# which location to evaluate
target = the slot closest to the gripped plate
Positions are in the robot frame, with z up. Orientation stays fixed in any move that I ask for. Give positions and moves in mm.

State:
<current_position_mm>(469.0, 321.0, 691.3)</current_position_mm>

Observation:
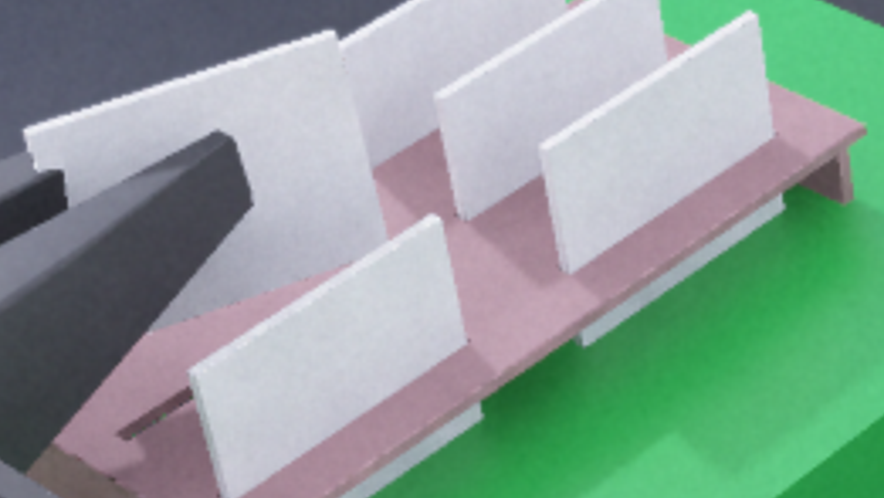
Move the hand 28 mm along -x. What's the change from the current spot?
(-28.0, 0.0, 0.0)
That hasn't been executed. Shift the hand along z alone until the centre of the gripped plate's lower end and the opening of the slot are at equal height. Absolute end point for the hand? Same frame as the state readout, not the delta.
(469.0, 321.0, 679.6)
